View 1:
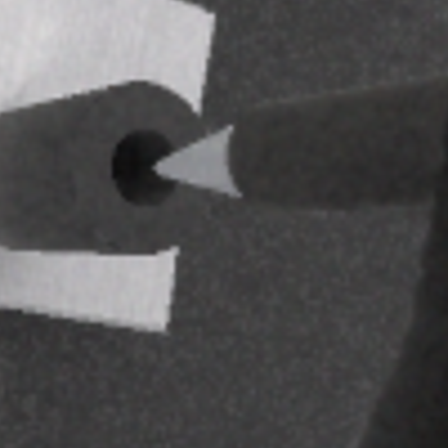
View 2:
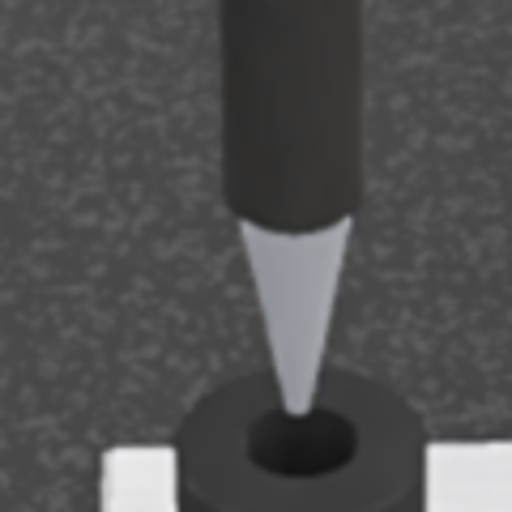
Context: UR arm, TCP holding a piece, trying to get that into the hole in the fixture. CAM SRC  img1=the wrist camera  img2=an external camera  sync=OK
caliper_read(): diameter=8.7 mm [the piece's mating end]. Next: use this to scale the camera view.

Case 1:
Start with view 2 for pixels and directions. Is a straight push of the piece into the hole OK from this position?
Yes. It's lined up and straight, so push it straight in.
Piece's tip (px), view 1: [162, 167]
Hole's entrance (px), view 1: [145, 167]
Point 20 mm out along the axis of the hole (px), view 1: [248, 157]
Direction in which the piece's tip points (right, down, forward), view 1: [-0.74, 0.06, 0.67]
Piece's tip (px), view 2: [297, 406]
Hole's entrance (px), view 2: [300, 441]
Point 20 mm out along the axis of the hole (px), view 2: [297, 232]
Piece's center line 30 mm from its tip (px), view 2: [293, 81]
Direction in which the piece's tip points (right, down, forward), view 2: [0.01, 0.84, 0.55]
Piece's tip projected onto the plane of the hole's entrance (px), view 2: [298, 442]
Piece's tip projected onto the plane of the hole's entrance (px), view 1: [146, 169]
